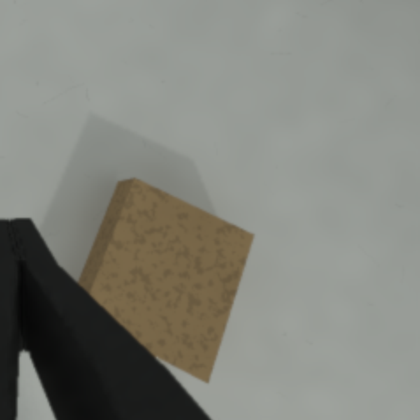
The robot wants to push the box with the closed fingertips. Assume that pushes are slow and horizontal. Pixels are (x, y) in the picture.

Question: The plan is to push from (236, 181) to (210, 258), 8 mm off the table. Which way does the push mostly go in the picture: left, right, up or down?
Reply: down

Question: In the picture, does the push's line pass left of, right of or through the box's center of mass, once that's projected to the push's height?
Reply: Right of it

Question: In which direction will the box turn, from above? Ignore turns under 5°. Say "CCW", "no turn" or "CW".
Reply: CW
